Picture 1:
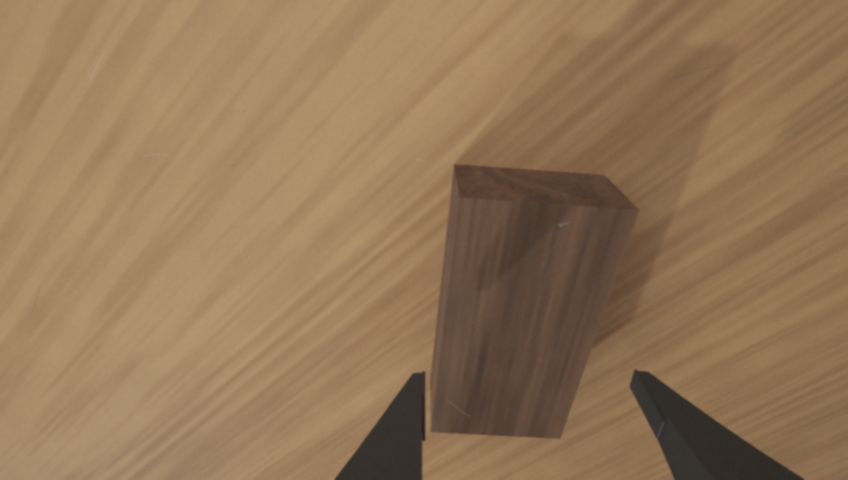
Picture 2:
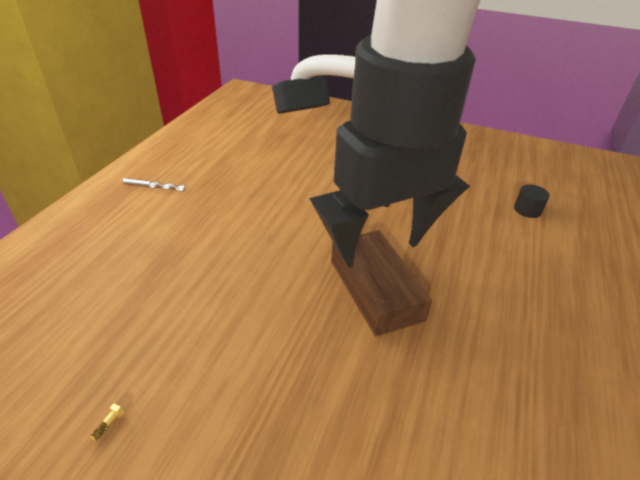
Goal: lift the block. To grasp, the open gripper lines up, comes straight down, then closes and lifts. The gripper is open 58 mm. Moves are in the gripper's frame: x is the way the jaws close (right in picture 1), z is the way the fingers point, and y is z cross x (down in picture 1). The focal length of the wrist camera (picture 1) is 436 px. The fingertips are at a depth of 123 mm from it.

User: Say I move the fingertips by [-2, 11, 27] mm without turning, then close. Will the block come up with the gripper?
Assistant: Yes.

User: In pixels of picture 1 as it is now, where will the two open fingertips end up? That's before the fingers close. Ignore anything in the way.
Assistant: [421, 341] and [587, 340]

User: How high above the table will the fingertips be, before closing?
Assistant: 14 mm

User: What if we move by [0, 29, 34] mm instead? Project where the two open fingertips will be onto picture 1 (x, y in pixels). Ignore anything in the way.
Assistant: [426, 366] and [578, 365]

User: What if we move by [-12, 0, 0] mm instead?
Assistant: [382, 379] and [587, 378]

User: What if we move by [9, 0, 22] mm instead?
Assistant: [453, 327] and [631, 325]

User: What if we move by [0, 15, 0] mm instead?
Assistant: [426, 415] and [620, 414]
